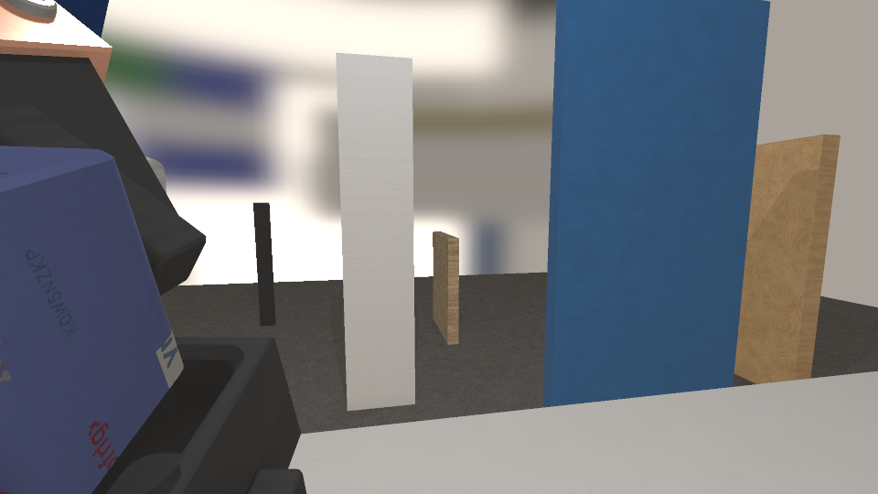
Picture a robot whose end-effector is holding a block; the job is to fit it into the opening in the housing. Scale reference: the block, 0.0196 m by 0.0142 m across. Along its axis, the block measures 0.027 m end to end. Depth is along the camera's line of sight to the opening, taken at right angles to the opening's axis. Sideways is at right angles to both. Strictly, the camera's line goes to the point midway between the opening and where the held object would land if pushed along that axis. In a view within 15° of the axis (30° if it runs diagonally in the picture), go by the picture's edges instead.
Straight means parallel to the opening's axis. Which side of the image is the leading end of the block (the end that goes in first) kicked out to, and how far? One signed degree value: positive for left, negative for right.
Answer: 4°
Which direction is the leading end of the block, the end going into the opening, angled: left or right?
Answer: left
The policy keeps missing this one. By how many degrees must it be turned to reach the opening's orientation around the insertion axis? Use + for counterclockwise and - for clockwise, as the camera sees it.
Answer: -5°
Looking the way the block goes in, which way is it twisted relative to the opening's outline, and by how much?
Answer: Counterclockwise, 5°
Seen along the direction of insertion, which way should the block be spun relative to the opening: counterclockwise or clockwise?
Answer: It should be spun clockwise.
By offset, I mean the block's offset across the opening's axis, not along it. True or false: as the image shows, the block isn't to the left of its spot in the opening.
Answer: False
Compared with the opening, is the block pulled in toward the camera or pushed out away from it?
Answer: Pulled in
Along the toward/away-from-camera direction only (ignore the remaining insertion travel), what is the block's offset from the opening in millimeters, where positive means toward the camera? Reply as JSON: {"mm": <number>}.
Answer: {"mm": 6}
